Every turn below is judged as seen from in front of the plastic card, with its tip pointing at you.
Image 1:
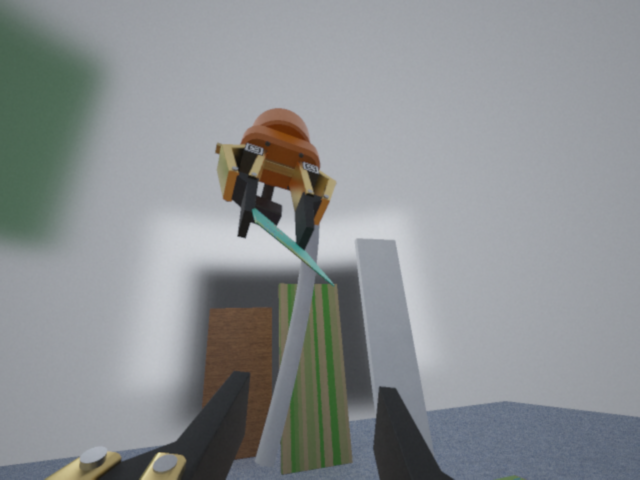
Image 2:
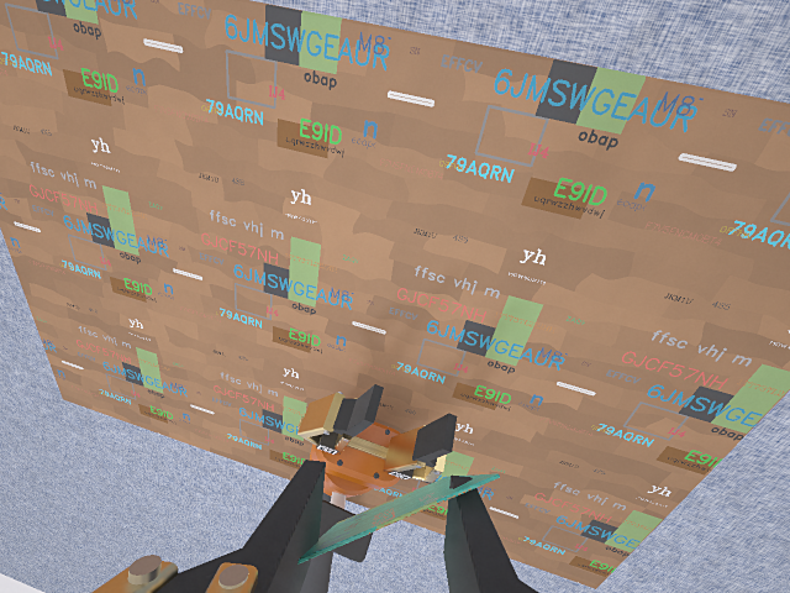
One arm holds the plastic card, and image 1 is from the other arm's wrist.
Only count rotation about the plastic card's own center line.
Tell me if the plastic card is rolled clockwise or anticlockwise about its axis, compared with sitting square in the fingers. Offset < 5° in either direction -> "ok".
clockwise
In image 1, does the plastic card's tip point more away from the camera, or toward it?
toward
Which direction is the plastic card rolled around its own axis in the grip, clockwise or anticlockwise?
clockwise
